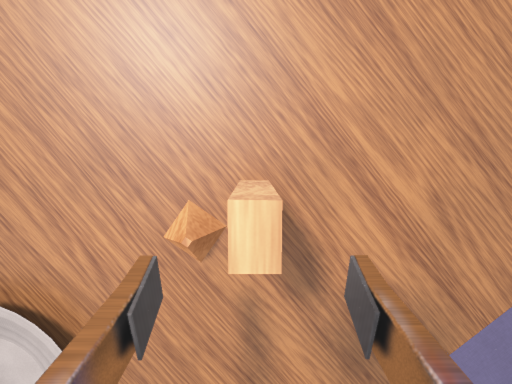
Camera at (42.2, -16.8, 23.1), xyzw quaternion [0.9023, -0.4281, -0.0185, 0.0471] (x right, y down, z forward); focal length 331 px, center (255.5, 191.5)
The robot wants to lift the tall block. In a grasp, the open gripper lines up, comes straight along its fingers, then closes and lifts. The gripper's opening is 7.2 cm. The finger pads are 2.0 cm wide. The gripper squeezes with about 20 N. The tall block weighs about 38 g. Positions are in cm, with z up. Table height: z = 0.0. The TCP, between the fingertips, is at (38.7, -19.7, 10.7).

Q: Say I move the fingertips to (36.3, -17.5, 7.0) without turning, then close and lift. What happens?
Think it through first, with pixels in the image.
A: Open fingertips: (118, 259) and (262, 259)
Their height above the table: 7.0 cm
Way in: a finger hits the tall block at (275, 251).
Answer: A finger hits the tall block on the way in.

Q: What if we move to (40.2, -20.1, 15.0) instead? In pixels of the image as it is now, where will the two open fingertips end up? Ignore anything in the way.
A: (163, 301) and (445, 300)

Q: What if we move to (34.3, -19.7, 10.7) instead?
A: (92, 359) and (275, 358)
